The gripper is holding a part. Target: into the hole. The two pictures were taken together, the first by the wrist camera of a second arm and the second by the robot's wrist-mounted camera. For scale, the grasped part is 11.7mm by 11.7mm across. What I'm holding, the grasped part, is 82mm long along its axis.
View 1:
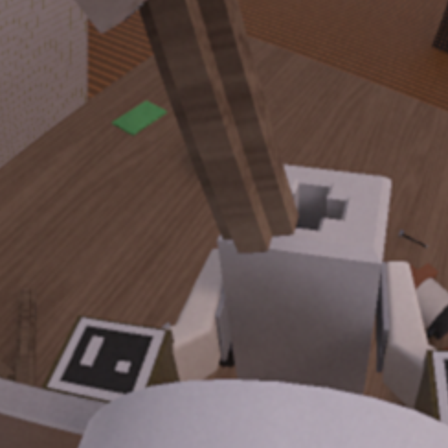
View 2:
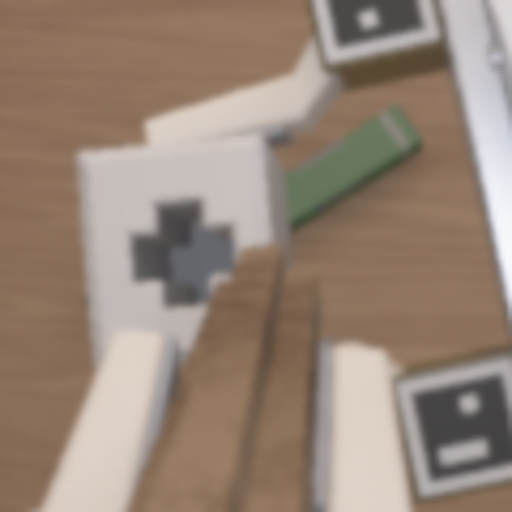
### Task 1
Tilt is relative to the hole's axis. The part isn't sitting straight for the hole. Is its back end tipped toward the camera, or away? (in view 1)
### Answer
Away
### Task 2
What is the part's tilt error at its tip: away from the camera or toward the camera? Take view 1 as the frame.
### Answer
The tip is off by 3.4° toward the camera.
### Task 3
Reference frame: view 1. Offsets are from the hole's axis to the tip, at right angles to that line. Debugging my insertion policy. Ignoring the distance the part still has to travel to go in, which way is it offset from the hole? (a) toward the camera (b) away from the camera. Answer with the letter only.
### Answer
a
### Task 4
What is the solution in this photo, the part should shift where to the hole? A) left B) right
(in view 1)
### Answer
B
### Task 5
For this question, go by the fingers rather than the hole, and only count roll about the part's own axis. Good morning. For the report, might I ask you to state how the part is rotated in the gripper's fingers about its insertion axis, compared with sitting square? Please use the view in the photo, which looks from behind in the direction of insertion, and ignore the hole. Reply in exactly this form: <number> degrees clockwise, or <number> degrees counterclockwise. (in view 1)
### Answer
13.3 degrees counterclockwise
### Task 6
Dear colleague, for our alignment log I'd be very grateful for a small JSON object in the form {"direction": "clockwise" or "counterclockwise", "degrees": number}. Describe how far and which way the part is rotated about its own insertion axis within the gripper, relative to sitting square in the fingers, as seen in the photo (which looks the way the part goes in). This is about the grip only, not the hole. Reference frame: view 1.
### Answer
{"direction": "counterclockwise", "degrees": 13.3}
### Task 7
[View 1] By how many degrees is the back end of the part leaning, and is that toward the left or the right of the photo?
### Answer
13.7°, toward the left.
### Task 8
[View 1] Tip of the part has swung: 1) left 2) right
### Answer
2
